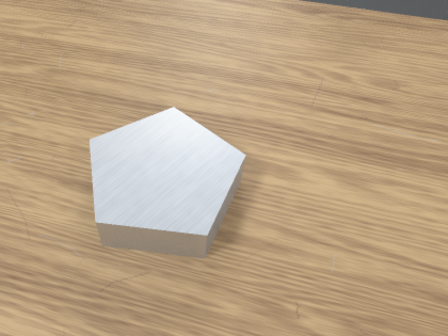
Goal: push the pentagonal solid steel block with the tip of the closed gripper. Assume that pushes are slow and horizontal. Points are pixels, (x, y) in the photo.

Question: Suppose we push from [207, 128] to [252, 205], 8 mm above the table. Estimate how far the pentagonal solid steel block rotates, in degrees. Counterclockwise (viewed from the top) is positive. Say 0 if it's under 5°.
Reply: -21
